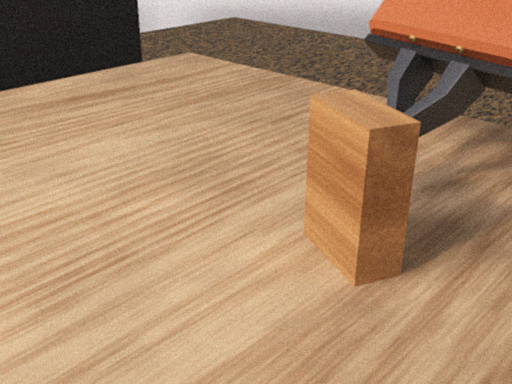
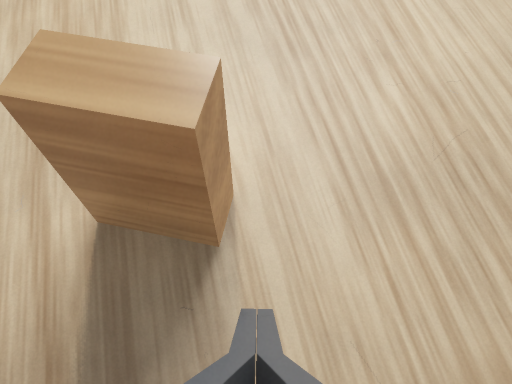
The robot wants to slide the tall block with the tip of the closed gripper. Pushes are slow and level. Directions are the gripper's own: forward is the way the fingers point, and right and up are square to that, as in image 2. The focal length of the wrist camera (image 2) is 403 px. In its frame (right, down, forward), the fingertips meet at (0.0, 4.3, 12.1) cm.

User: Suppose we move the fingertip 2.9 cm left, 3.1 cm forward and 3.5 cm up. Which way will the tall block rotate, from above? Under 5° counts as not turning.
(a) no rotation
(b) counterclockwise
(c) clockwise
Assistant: b
